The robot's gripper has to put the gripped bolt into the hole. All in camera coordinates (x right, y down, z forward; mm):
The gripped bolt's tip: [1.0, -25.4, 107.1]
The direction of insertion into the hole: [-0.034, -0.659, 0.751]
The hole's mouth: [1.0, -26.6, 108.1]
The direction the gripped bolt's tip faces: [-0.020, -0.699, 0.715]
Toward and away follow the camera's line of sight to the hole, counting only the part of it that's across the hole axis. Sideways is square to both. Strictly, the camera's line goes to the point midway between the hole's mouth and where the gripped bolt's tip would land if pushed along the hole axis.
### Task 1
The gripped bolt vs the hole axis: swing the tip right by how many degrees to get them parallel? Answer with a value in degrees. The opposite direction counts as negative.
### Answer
-1

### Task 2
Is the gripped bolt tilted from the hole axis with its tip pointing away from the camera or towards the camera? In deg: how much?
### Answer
Towards, 3°

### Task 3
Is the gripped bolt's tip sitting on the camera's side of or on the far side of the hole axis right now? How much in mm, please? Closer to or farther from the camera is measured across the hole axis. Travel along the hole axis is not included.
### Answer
0 mm
